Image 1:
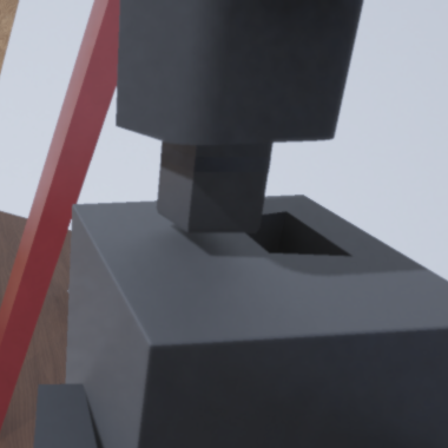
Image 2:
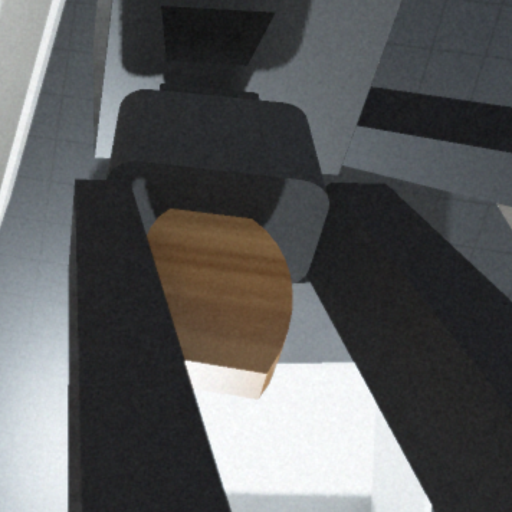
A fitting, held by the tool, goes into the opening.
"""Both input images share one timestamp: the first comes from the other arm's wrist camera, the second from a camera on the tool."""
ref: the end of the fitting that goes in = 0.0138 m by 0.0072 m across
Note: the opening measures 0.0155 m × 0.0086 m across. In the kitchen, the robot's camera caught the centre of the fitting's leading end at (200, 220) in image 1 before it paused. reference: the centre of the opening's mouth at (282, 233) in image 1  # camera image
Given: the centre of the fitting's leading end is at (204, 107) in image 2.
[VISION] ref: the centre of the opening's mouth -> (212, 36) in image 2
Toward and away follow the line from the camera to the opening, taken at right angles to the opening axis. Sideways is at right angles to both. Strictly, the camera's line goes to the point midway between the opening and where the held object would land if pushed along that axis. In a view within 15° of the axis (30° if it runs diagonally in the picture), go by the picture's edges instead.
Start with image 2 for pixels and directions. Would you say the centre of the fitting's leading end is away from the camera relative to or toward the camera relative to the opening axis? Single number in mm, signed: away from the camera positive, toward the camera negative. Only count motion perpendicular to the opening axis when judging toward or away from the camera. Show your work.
Image 2: tip at (204, 107), opening at (212, 36)
Image 1: tip at (200, 220), opening at (282, 233)
Let g be the gap along the axis, d the offset away from image 2's camera, and s the offset to the right in image 2
s ≈ -3.4 mm
In image 2 it looks 9.7 mm out along the axis: 0.49 g + 0.87 d + 0.03 s = 9.7
In image 1 it looks 0.3 mm out along the axis: 0.95 g - 0.25 d - 0.2 s = 0.3
Solving: g = 2.2 mm, d = 10.0 mm
Answer: 10.0
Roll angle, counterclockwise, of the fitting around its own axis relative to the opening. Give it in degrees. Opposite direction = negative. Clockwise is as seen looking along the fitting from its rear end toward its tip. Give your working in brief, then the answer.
Across its tip, its midline runs from (160, 103) to (250, 112)
Matched to the opening, that would run from (160, 102) to (250, 113)
So it's rolled about 1° counterclockwise
Answer: 1
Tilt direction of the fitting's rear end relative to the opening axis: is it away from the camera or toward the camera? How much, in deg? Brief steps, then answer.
If it were straight, the fitting would be seen about 35° from end-on
It's seen about 33° from end-on
Its rear end leans 35 - 33 = 2° toward the camera, so its tip points away from the camera
Answer: 2° toward
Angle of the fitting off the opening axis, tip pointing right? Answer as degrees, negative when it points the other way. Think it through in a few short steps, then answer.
Tip at (204, 107)
30 mm back along its center line: (208, 249)
If it were straight, that would be at (237, 253)
The difference has a component of 26.8 px left
At about 9.05 px/mm, that's 26.8 / 9.05 = 3.0 mm
Its rear end leans asin(3.0 / 30) = 6° that way, so its tip points right
Answer: 6
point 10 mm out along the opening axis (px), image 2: (222, 73)
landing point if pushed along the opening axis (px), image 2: (203, 99)
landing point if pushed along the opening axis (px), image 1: (198, 238)
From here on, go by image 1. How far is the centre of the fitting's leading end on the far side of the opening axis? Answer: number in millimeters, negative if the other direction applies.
-5.1
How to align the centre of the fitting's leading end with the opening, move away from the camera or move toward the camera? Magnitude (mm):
5.1 mm away
